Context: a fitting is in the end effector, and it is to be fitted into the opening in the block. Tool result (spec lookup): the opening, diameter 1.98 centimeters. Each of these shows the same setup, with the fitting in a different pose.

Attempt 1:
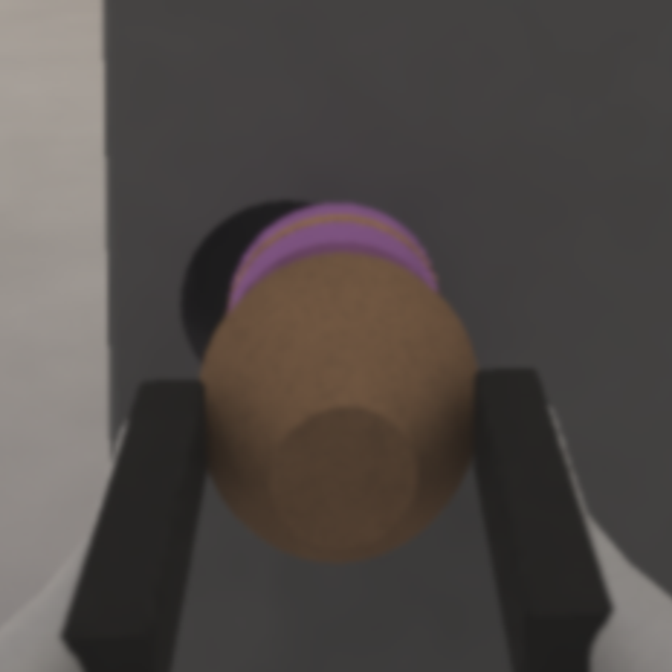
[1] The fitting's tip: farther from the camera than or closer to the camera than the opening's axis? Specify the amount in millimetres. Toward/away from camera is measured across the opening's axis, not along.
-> Closer, 2 mm
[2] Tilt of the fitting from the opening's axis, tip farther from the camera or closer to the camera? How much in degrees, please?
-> Closer, 0.1 degrees
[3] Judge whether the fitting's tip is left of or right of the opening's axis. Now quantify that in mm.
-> Right, 5 mm
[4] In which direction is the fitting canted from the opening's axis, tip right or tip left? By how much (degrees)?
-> Left, 1.2 degrees

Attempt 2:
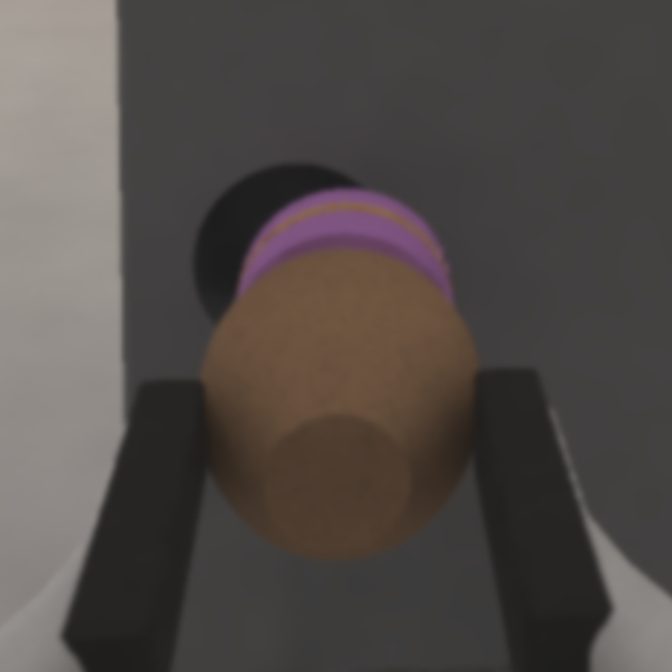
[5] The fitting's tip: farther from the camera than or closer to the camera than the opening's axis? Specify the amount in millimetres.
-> 0 mm
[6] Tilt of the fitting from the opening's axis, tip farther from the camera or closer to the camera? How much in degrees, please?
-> Closer, 2.5 degrees
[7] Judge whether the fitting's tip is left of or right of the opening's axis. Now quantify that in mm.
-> Right, 5 mm
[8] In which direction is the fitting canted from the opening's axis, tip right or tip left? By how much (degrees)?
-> Right, 0.9 degrees

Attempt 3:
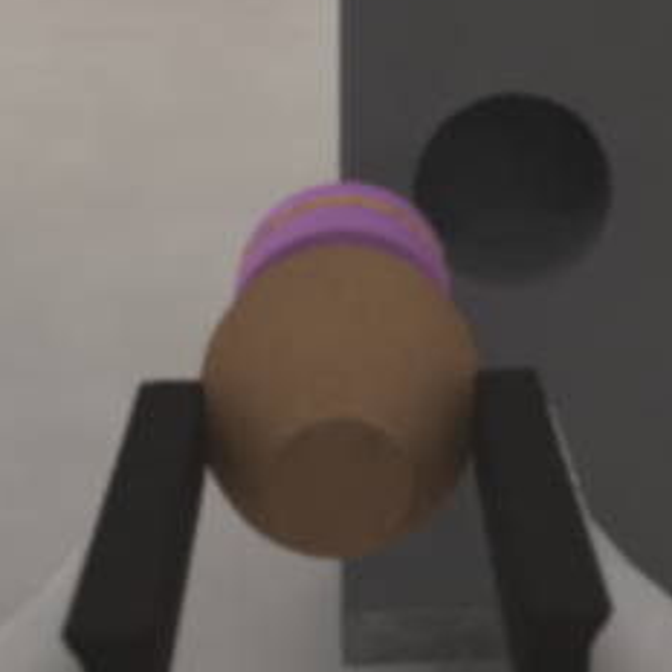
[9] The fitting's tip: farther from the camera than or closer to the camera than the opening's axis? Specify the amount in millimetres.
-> Farther, 2 mm
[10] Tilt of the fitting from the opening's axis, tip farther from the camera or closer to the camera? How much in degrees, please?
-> Closer, 4.9 degrees
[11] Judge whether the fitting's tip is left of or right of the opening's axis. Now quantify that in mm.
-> Left, 17 mm
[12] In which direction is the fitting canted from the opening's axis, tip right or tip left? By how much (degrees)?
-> Right, 1.6 degrees

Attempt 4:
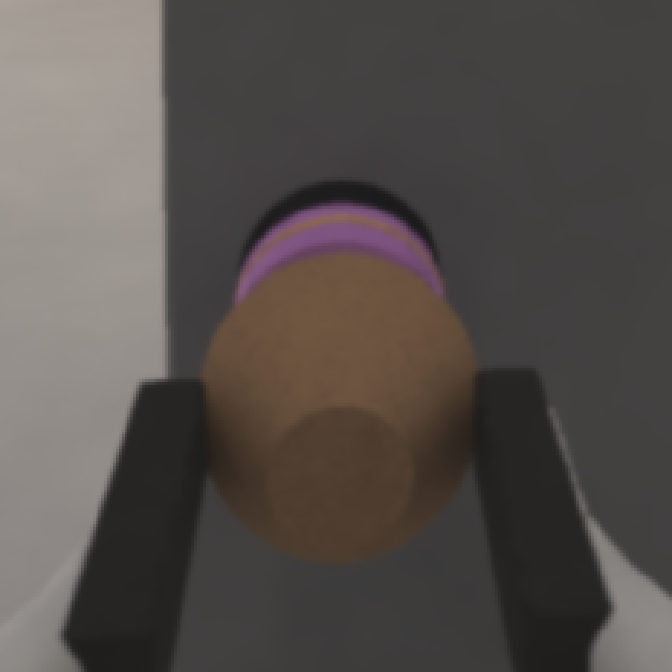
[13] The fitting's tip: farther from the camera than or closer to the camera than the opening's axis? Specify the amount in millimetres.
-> 0 mm
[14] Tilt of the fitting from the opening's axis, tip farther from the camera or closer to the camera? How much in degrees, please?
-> 0.0 degrees
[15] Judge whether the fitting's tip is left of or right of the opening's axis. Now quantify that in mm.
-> 0 mm
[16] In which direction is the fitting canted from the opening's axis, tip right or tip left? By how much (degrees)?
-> 0.0 degrees

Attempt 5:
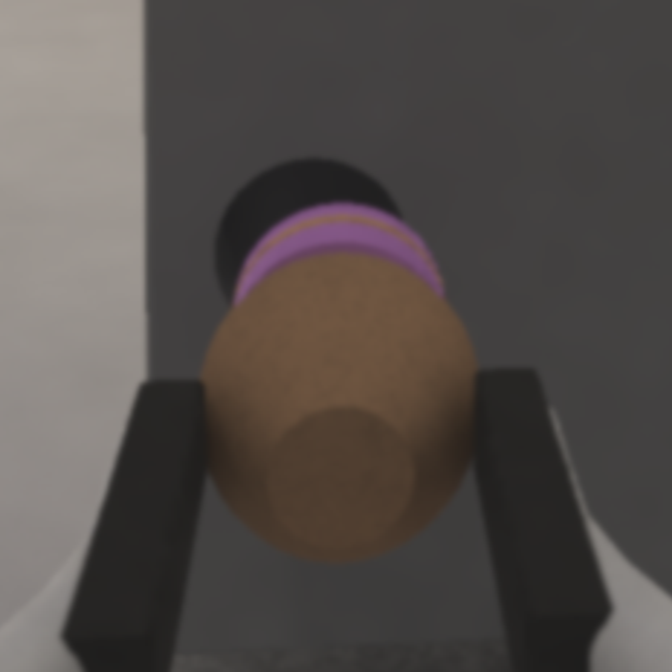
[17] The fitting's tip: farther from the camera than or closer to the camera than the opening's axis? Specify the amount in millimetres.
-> 0 mm
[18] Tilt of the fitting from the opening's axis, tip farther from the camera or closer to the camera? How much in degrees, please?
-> Farther, 0.5 degrees
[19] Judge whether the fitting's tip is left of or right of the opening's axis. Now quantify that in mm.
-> Right, 3 mm
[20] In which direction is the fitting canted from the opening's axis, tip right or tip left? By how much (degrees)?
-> Right, 0.2 degrees

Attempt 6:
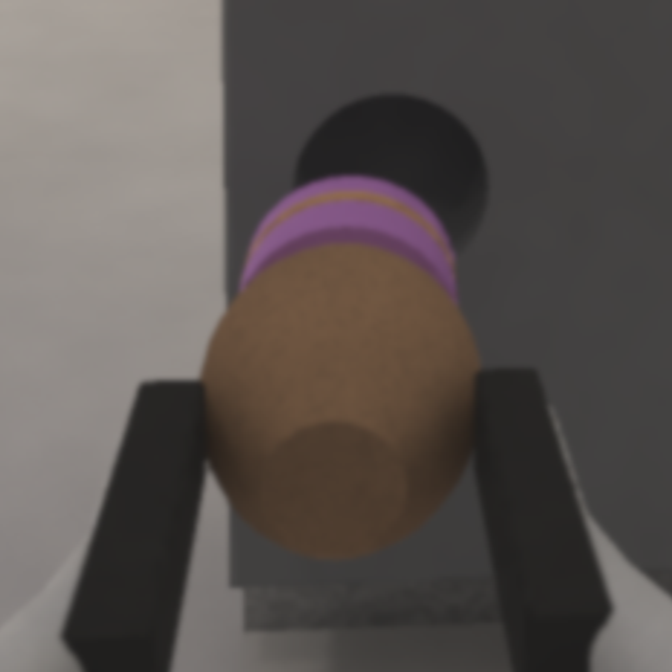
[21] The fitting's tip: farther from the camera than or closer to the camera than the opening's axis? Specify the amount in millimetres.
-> Farther, 3 mm
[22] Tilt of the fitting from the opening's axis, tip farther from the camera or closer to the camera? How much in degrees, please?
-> Closer, 3.8 degrees
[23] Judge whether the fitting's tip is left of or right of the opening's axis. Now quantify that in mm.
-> Left, 4 mm
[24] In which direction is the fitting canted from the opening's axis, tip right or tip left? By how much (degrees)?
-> Right, 1.6 degrees

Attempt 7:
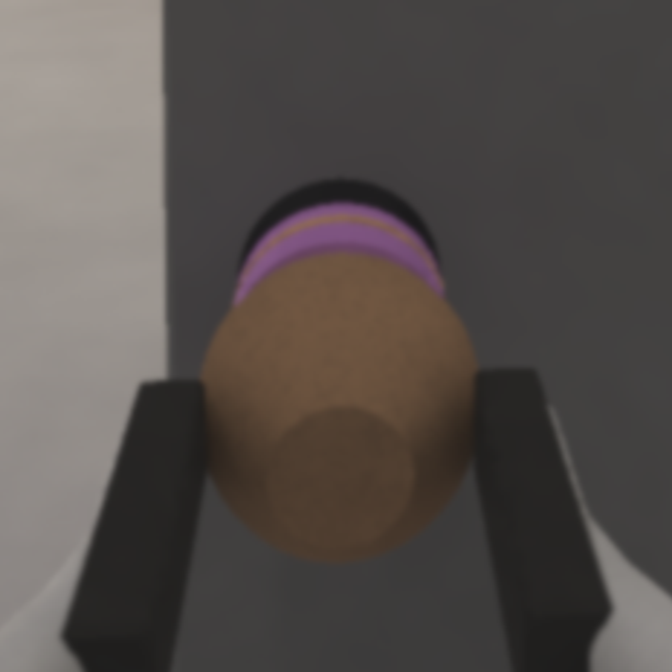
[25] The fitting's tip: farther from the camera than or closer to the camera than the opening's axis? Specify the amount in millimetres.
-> 0 mm
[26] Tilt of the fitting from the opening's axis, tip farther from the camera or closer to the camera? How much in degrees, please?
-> 0.0 degrees
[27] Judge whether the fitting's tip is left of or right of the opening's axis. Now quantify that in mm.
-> 0 mm
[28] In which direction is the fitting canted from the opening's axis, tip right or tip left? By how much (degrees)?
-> 0.0 degrees

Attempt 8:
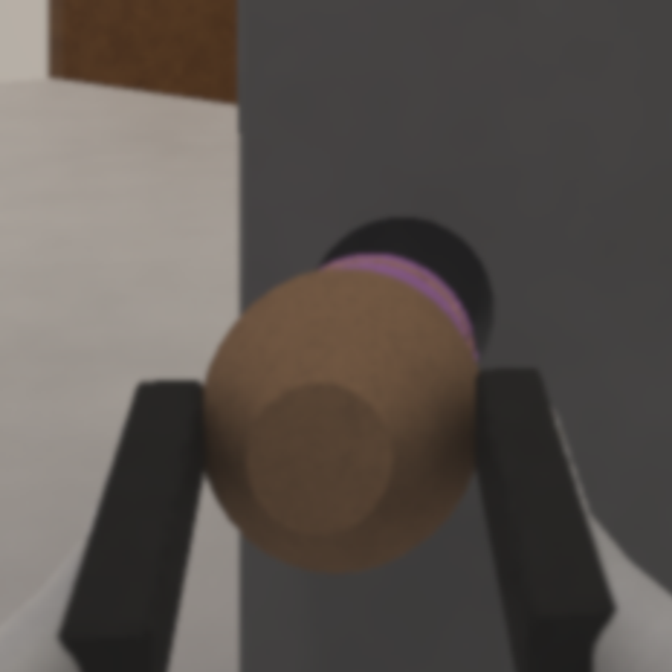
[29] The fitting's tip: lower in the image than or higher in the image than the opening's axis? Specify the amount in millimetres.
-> 0 mm
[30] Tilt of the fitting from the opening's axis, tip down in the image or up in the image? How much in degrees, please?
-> Down, 4.6 degrees
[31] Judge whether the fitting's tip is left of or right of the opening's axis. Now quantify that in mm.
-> Left, 3 mm
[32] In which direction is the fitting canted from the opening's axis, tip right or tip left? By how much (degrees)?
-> Right, 7.6 degrees
